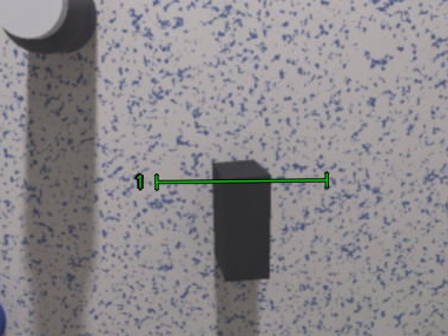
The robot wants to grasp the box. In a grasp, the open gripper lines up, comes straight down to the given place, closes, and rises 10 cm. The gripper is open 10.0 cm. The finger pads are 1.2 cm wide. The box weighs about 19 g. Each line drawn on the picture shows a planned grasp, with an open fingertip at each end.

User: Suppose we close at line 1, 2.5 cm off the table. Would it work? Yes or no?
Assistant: Yes
